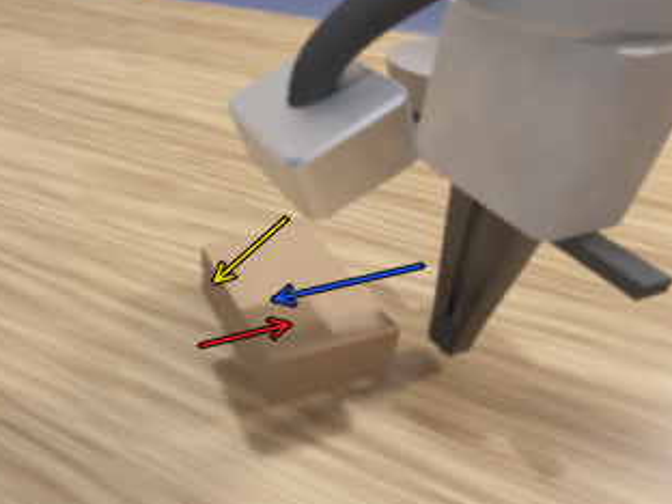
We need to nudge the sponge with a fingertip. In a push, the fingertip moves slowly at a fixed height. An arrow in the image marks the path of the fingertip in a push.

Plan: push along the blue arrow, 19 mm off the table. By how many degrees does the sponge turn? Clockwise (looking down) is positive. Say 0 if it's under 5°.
0
